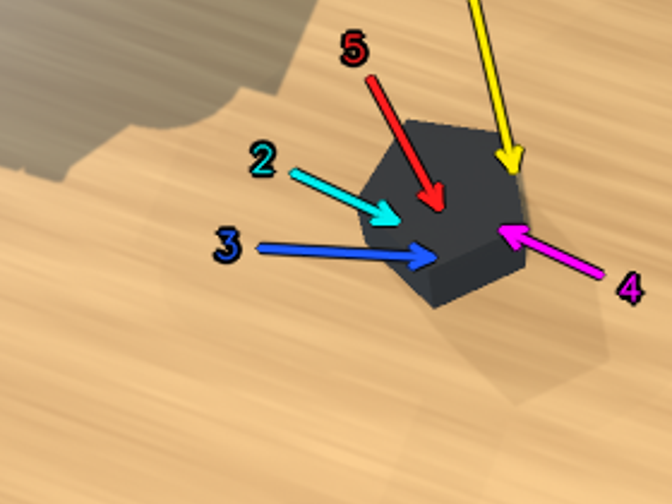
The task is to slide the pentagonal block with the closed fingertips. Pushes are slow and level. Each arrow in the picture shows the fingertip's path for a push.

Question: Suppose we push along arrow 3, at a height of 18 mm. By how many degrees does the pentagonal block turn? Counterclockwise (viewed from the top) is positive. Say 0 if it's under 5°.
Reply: 28
